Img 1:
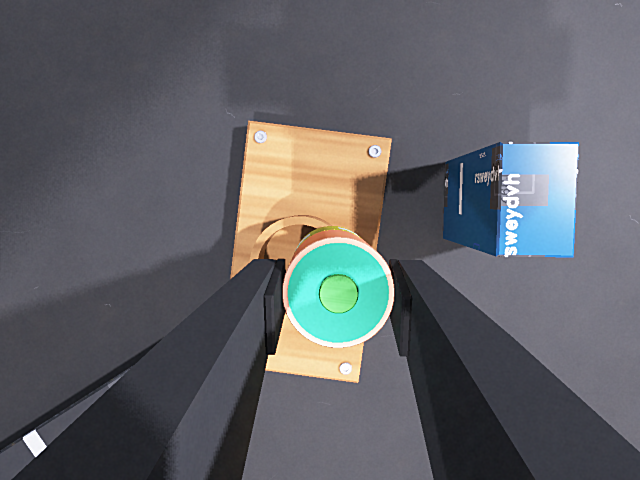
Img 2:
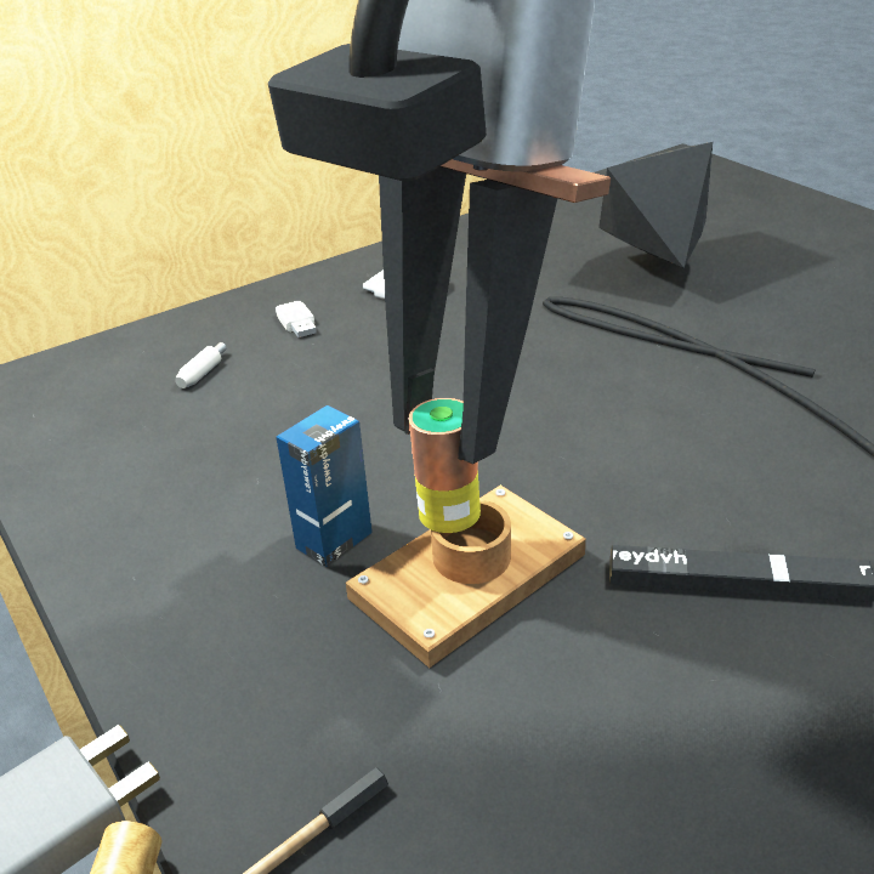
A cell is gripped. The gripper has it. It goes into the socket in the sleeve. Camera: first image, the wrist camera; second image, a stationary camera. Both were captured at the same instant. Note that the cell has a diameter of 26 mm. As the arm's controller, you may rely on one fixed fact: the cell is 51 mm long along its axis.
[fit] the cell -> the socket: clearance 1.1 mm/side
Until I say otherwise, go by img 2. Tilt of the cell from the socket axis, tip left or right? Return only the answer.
right
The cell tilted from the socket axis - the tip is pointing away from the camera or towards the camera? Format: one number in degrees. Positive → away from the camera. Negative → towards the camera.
-1.5
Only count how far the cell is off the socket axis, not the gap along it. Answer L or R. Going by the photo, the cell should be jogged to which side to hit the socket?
R
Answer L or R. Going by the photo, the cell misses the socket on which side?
L
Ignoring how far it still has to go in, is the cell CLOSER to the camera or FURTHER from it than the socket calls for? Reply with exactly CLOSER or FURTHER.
FURTHER
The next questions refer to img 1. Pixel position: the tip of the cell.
(331, 264)
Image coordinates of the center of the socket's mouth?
(299, 266)
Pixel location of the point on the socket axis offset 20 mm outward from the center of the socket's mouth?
(294, 275)
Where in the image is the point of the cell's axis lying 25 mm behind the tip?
(334, 276)
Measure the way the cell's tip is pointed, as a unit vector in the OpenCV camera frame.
[-0.01, -0.08, 1.00]
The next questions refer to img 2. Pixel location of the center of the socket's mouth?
(470, 524)
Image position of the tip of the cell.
(449, 513)
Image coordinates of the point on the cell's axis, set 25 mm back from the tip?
(445, 466)
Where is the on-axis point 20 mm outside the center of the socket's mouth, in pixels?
(469, 487)
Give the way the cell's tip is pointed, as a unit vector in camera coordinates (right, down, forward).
[0.07, 0.82, 0.57]
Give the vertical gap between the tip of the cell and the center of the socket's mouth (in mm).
1
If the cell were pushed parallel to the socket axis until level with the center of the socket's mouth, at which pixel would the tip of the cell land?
(449, 514)
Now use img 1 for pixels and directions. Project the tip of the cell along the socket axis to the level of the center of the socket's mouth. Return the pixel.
(331, 264)
